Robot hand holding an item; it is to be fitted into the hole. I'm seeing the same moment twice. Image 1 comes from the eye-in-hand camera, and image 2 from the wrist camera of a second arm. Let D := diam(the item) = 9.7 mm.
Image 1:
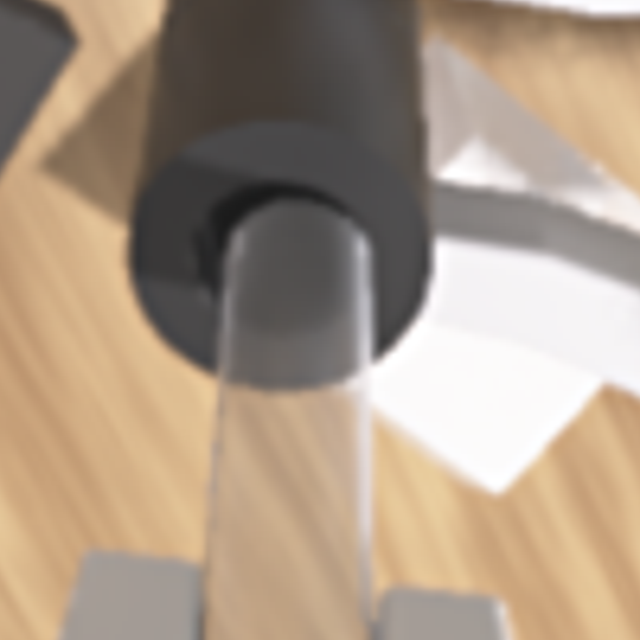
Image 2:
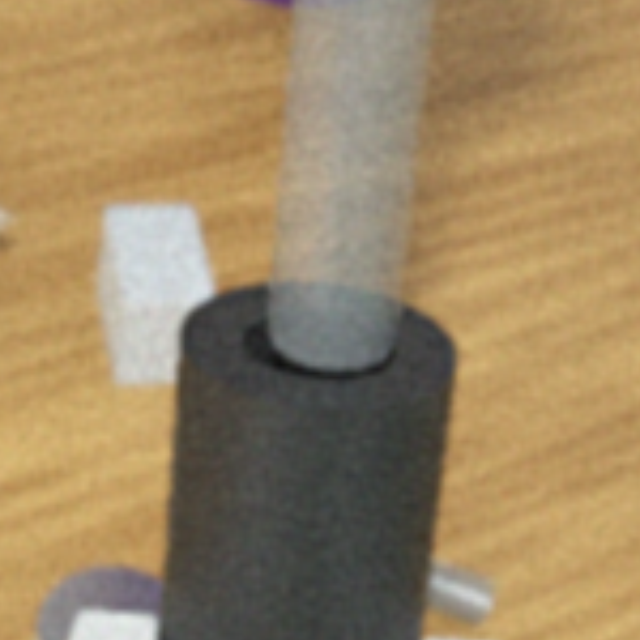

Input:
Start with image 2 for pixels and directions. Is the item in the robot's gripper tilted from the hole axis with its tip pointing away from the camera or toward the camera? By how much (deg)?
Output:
0.0 degrees
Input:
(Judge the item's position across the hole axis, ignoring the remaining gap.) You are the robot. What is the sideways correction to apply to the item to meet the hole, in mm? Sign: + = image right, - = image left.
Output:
-1 mm
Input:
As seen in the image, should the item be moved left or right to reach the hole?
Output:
Left
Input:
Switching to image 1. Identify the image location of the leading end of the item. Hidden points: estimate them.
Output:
(298, 256)
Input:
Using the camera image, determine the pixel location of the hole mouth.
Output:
(279, 259)
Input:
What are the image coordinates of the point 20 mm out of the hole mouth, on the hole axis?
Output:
(271, 418)
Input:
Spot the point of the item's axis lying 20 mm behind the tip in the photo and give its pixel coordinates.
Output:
(293, 415)
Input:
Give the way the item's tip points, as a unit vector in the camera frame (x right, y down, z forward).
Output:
[0.07, -0.36, 0.93]
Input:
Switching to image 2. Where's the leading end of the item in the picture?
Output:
(330, 342)
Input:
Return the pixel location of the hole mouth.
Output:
(318, 340)
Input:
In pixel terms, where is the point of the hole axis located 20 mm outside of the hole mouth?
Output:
(342, 96)
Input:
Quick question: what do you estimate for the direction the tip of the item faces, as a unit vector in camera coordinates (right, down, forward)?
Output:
[-0.06, 0.93, 0.37]
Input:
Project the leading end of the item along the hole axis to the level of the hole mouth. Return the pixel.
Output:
(329, 348)
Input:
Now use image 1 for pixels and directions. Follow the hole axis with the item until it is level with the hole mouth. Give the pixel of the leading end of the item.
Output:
(298, 252)
